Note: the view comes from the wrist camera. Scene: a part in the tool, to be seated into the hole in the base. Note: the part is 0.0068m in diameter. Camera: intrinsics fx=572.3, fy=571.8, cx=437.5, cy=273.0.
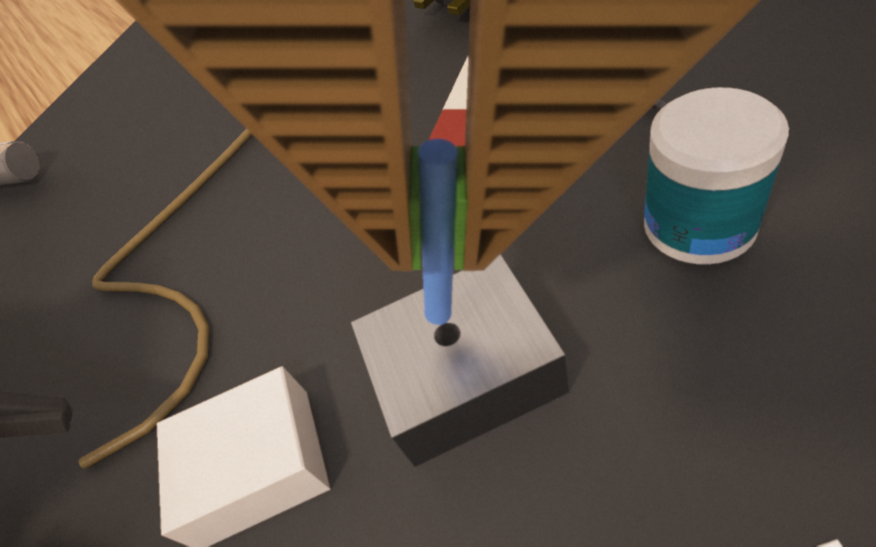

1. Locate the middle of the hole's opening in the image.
[447, 334]
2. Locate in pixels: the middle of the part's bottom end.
[438, 313]
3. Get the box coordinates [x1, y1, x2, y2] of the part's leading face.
[424, 301, 451, 324]
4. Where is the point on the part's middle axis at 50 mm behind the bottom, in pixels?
[438, 166]
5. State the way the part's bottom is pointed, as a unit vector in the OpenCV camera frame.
[0.00, 0.58, 0.81]
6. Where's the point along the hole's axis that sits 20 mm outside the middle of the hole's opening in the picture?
[428, 291]
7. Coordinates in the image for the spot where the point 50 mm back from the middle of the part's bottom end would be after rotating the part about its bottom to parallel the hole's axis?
[375, 165]
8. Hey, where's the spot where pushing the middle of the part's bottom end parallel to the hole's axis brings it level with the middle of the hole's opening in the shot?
[446, 334]
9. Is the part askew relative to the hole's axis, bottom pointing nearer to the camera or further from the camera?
Further
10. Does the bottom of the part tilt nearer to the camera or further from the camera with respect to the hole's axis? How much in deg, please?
Further, 6 degrees
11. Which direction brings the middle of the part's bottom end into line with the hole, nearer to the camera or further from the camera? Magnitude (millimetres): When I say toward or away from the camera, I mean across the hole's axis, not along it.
Nearer, 0.1 mm
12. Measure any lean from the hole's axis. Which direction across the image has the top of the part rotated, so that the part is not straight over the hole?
Right
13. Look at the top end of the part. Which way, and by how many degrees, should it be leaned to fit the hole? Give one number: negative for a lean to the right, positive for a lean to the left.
+12°
